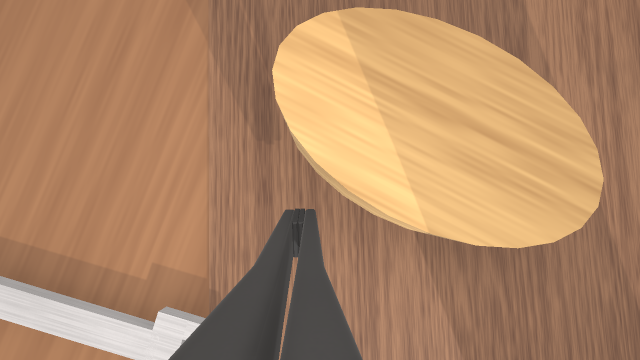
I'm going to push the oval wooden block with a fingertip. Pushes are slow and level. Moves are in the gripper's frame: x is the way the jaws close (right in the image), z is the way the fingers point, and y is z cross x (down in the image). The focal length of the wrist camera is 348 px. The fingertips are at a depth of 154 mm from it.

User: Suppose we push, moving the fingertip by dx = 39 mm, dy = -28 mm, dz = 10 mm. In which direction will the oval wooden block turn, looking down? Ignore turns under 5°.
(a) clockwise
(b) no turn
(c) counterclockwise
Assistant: b
